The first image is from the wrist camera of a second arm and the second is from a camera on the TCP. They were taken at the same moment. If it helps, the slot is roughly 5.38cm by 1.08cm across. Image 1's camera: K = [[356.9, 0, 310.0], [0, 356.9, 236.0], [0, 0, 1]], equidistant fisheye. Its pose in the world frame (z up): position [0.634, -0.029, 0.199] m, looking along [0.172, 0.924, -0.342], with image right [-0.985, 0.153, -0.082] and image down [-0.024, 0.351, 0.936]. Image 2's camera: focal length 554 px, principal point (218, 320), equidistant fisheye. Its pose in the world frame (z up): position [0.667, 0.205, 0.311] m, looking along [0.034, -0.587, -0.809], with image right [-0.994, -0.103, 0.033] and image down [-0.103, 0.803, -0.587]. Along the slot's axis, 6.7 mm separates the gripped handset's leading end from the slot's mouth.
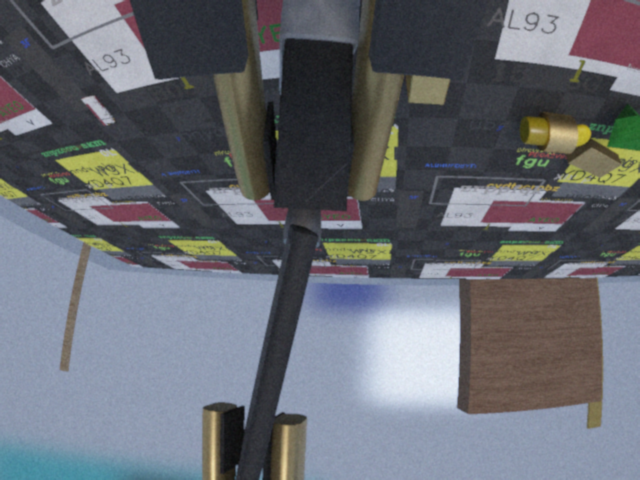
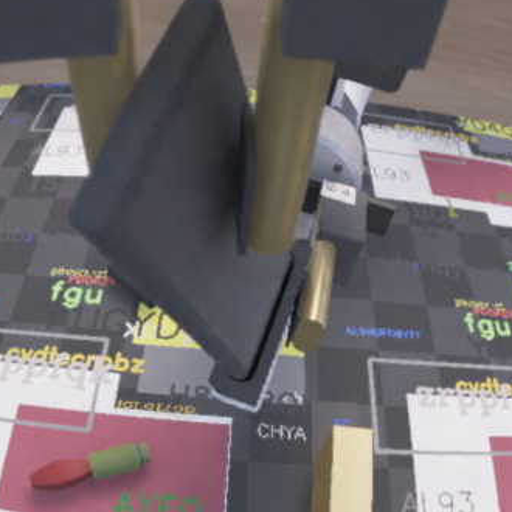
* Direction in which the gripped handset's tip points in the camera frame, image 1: [0.23, -0.97, -0.05]
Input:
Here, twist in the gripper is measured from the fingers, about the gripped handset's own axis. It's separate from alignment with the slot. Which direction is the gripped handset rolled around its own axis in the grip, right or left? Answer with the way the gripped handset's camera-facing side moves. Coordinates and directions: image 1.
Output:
Right
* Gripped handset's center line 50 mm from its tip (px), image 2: (234, 260)
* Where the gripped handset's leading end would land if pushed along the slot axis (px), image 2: (260, 316)
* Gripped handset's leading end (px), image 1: (302, 227)
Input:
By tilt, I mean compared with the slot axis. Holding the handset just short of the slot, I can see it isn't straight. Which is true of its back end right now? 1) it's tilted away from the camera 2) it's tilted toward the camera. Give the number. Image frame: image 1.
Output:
2
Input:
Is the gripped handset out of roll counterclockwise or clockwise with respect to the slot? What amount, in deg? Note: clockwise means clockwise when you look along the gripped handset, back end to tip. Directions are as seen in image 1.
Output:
0 deg
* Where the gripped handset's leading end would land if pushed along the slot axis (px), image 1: (303, 208)
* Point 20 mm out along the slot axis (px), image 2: (263, 300)
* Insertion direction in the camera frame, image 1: [0.05, -1.00, -0.08]
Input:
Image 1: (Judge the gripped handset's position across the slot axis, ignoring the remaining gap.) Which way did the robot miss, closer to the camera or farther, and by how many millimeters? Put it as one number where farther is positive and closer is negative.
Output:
+1.5 mm
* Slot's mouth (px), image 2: (261, 313)
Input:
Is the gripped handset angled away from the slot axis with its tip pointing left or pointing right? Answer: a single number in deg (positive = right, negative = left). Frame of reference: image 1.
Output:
+10
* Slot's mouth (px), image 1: (303, 208)
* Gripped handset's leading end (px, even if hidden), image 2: (260, 312)
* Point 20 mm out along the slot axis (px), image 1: (300, 265)
